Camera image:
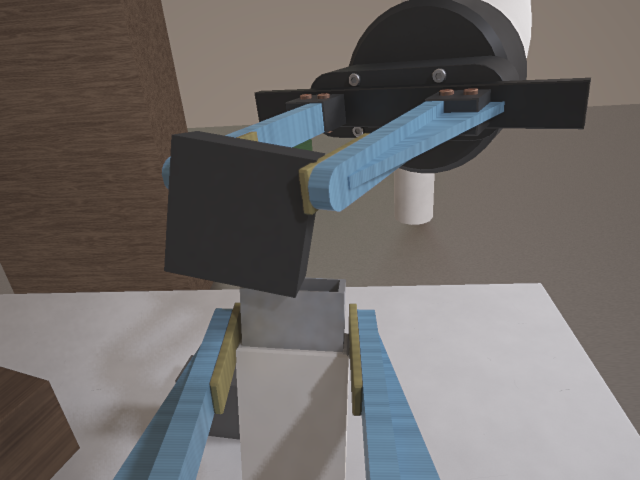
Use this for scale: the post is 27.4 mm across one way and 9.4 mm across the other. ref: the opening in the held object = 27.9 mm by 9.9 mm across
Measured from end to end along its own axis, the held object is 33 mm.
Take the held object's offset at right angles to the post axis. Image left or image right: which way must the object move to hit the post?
Image right

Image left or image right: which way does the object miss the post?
Image left

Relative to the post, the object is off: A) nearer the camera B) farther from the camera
A

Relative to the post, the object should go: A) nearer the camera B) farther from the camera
B

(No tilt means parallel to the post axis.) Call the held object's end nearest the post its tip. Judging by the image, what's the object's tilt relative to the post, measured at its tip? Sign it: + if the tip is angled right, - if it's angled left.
-8°

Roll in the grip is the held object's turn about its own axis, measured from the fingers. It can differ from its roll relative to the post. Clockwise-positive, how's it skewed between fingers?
-24°

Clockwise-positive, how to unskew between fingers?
+24°

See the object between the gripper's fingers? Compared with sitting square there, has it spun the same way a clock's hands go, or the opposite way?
It has spun the opposite way to a clock's hands, by 24°.

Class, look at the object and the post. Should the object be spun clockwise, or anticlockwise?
anticlockwise

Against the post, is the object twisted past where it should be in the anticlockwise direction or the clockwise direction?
clockwise
